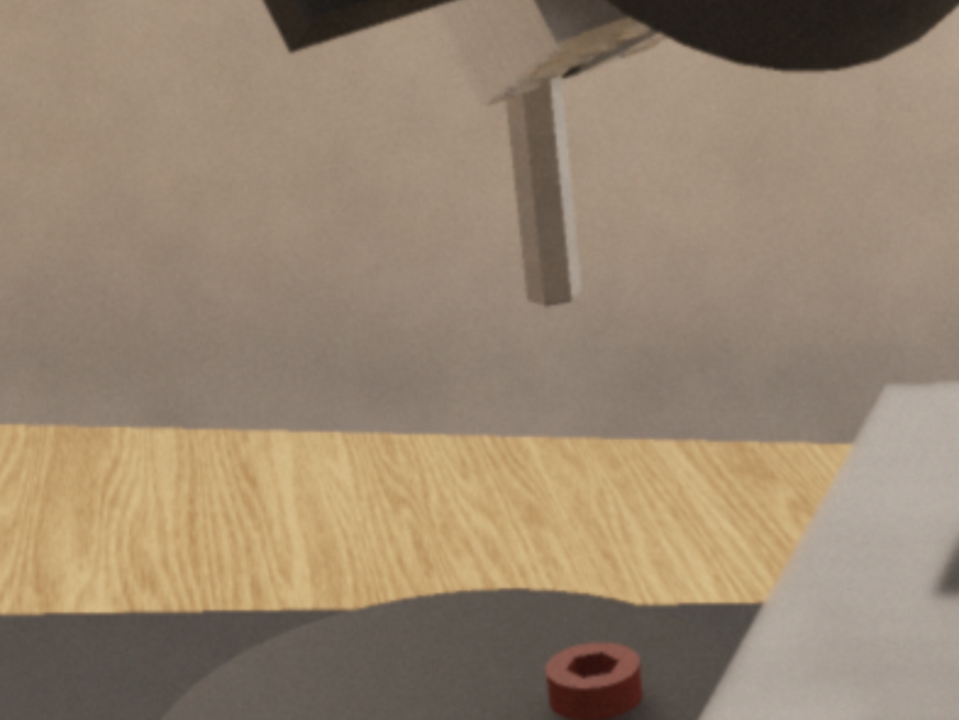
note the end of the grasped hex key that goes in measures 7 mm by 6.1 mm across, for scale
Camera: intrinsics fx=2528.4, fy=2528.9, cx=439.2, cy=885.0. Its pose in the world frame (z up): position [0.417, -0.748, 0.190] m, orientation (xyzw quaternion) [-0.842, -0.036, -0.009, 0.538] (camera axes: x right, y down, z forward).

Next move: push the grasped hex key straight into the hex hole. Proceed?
Yes. It's lined up and straight, so push it straight in.
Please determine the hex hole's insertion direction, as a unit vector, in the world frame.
[0.17, 0.14, -0.98]
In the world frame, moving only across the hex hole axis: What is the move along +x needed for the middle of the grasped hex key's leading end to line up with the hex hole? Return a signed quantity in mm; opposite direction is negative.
0.1
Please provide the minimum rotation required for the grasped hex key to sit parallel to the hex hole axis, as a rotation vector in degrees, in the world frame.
[0, 0, 0]
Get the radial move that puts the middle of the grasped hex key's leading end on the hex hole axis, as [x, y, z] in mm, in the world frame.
[0.1, -0.2, 0.0]
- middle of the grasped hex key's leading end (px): (554, 297)
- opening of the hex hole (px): (592, 665)
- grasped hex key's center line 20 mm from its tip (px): (538, 140)
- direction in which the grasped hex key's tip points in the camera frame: [0.12, 0.84, 0.54]
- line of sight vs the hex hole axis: 62 degrees
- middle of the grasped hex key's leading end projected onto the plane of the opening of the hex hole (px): (592, 664)
